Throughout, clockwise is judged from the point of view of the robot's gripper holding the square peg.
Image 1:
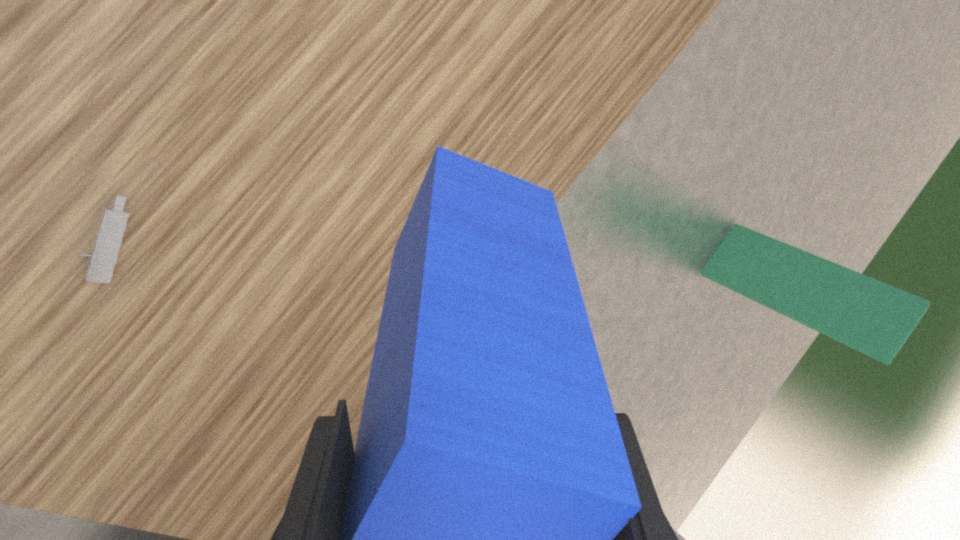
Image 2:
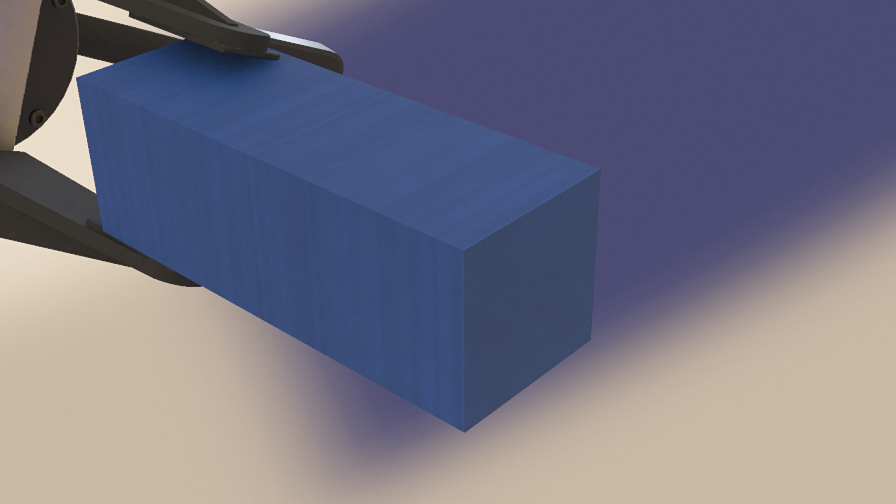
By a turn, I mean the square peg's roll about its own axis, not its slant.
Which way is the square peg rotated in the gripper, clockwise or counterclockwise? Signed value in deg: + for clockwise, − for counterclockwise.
24

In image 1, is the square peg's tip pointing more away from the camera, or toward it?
away
